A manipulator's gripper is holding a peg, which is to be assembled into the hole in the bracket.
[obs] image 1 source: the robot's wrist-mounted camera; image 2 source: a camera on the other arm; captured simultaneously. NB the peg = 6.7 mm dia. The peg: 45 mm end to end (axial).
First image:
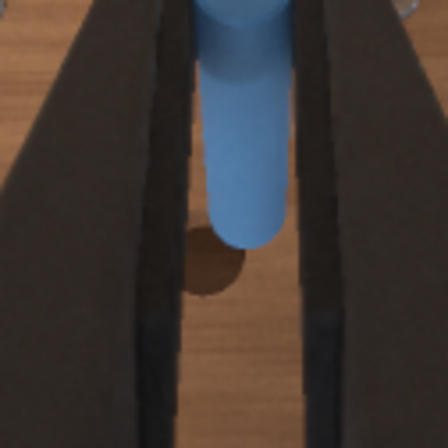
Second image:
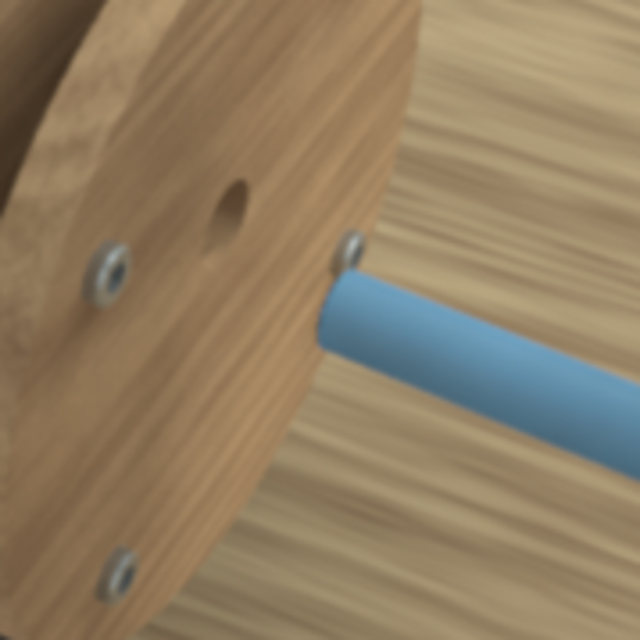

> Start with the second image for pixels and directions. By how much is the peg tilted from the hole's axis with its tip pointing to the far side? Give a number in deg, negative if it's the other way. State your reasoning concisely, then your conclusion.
Tip at [333, 307]
20 mm back along its center line: [568, 404]
If it were straight, that would be at [568, 404]
The difference has a component of 0.0 px to the far side
At about 2.53 px/mm, that's 0.0 / 2.53 = 0.0 mm
Its tail end leans asin(0.0 / 20) = 0° that way
Final answer: 0

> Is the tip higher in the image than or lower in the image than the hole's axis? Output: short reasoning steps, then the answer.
Tip at [333, 307], hole at [225, 223]
Gap along the axis ≈ 11.9 mm
Pushed straight in, it lands at [201, 253]
Its miss has a component of 37.0 px toward the bottom of the picture
Scale that way ≈ 12.4 px/mm
Offset = 37.0 / 12.4 = 3.0 mm
Final answer: lower

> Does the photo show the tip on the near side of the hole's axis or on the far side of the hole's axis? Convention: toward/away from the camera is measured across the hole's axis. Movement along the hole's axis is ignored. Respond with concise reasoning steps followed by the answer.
The second image: tip at [333, 307], hole at [225, 223]
The first image: tip at [247, 209], hole at [203, 251]
Let g be the gap along the axis, d the offset away from the second image's camera, and s the offset downward in the second image
s ≈ 3.0 mm
In the second image it looks 10.3 mm out along the axis: 0.94 g + 0.33 d = 10.3
In the first image it looks 2.8 mm out along the axis: 0.29 g + 0.79 d + 0.54 s = 2.8
Solving: g = 12.0 mm, d = -2.9 mm
Final answer: near side
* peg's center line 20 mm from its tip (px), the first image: [245, 122]
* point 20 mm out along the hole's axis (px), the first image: [197, 174]
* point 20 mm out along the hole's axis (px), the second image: [448, 313]
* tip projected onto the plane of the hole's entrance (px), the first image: [248, 252]
